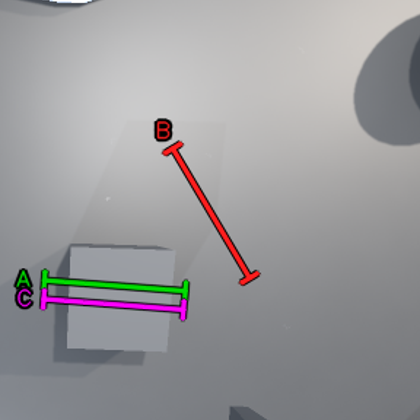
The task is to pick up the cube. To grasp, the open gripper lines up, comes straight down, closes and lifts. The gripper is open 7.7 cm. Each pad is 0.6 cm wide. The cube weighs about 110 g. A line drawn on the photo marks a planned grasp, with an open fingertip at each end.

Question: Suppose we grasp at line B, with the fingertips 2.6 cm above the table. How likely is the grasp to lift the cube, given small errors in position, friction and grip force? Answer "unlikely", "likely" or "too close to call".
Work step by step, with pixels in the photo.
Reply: Open fingertips: (172, 148) and (249, 278)
Way in: clear.
Between the pads: nothing. They close 2.5 cm to the side of it.
Answer: unlikely
